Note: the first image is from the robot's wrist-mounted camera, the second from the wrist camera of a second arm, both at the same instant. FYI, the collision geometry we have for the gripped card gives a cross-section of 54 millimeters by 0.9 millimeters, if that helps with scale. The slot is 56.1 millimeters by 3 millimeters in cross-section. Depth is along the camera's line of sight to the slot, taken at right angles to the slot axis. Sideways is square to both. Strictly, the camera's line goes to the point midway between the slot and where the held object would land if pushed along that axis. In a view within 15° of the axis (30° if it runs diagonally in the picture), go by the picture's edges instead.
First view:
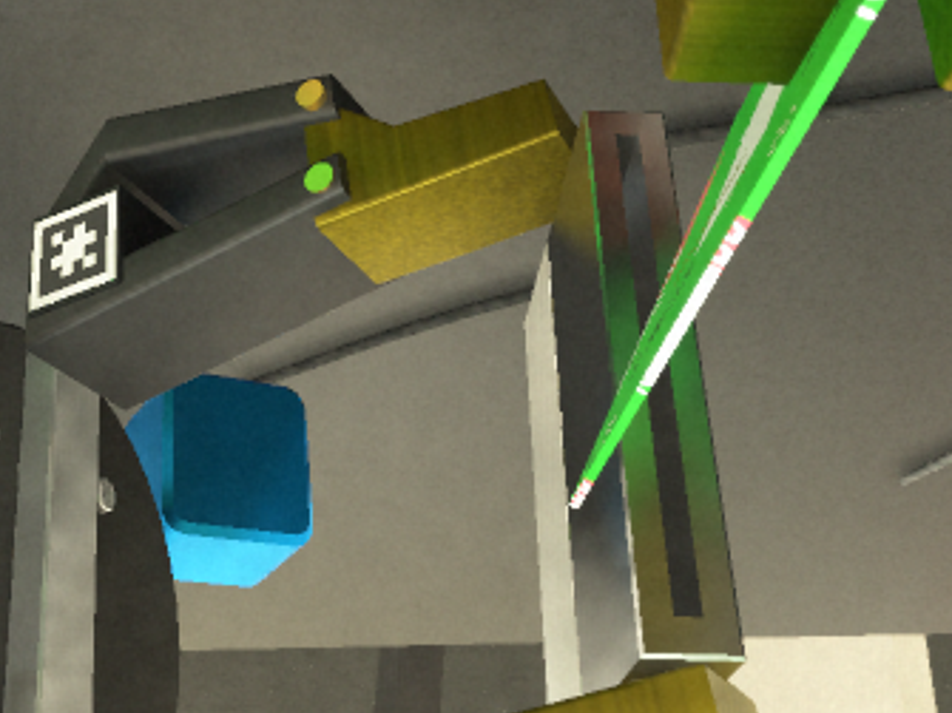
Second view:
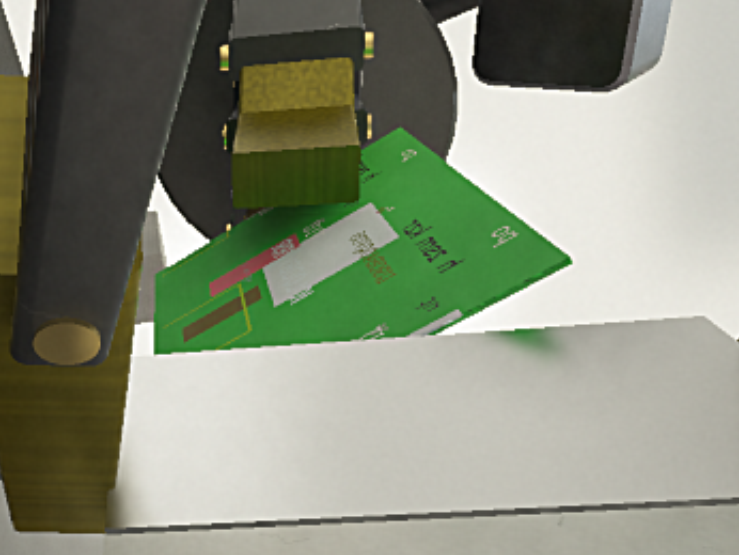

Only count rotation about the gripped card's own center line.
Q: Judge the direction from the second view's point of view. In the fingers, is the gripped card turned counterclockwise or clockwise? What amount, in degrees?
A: counterclockwise, 27.5 degrees
